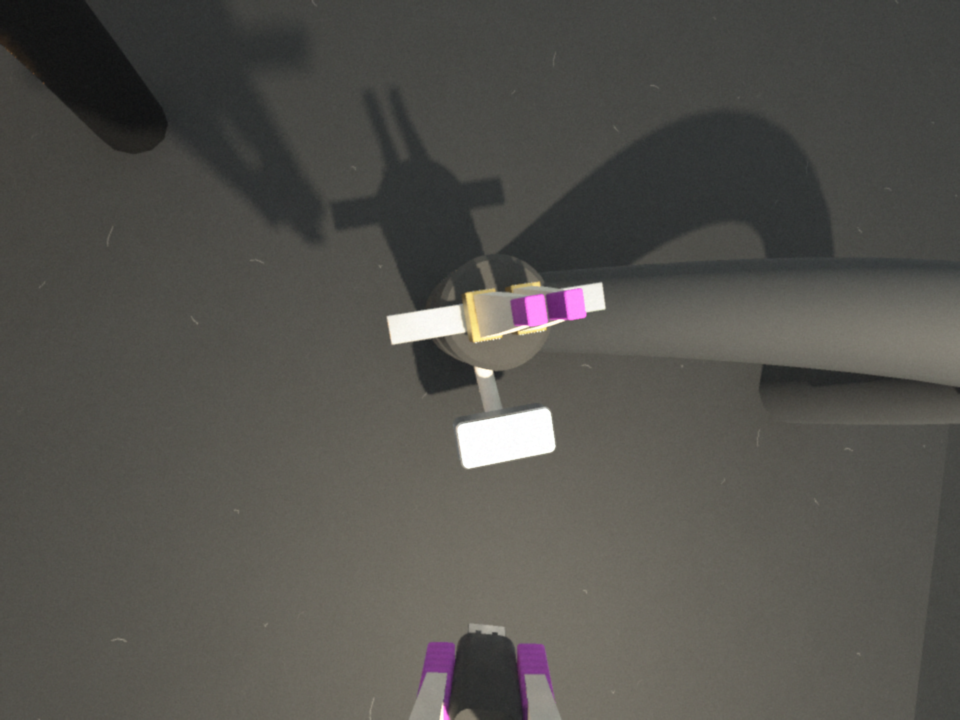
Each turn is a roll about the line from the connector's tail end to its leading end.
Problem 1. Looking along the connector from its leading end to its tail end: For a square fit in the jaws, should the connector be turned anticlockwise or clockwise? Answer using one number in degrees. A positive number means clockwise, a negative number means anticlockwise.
+5

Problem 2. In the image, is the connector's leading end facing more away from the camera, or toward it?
Away
